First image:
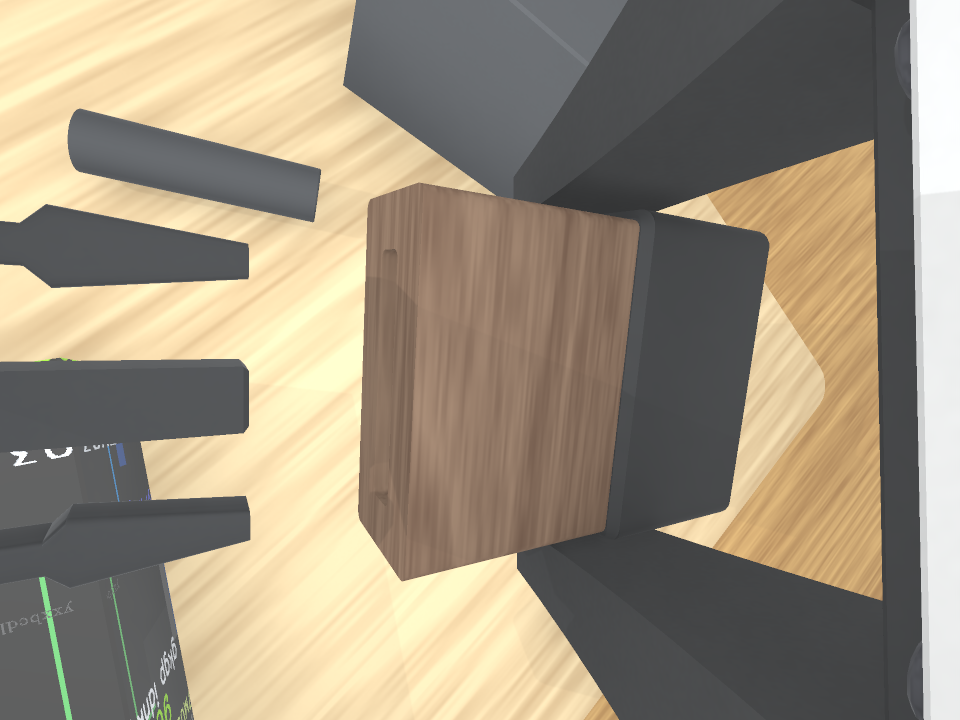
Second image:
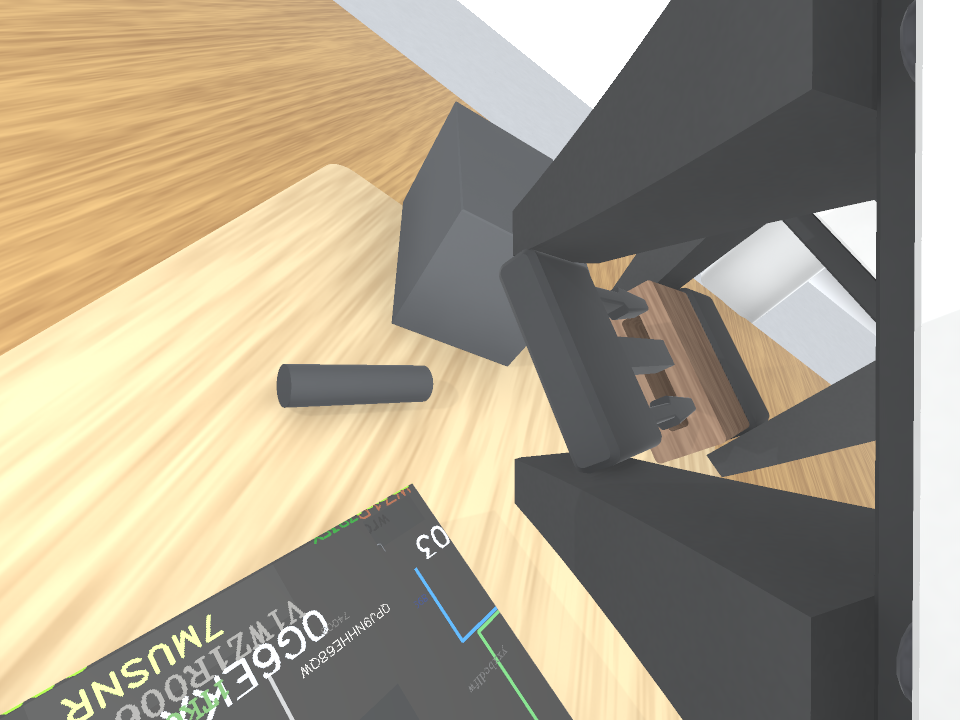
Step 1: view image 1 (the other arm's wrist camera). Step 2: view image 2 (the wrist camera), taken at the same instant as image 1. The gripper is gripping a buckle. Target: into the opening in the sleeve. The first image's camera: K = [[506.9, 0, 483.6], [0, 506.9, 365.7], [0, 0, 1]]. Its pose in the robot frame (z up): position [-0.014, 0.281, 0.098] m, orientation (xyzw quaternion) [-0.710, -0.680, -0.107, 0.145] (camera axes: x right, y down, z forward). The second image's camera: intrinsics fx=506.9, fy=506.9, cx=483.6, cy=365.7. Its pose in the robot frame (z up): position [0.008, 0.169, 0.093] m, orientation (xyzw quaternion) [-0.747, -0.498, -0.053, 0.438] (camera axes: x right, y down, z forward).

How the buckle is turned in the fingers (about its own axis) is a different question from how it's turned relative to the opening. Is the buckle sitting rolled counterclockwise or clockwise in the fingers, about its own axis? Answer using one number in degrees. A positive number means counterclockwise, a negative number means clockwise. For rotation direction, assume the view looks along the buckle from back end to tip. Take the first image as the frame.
25

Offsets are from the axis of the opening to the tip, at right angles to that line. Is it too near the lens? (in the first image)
Yes

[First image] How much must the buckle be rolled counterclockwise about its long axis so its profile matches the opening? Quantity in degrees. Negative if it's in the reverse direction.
0

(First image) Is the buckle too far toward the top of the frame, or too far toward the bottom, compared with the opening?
Too far toward the bottom

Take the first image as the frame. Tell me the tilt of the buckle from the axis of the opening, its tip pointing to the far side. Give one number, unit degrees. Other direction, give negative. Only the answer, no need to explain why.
0
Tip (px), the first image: (247, 394)
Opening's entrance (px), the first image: (384, 379)
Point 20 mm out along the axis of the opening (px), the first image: (197, 386)
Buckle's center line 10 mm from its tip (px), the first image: (115, 400)
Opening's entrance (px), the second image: (654, 371)
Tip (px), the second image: (660, 356)
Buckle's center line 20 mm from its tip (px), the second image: (627, 356)
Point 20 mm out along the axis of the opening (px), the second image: (624, 373)
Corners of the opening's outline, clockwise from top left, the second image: (620, 322), (638, 312), (690, 425), (670, 432)
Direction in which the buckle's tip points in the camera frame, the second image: [0.60, -0.02, 0.80]
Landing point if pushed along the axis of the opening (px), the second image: (681, 356)
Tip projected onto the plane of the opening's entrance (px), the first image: (408, 387)
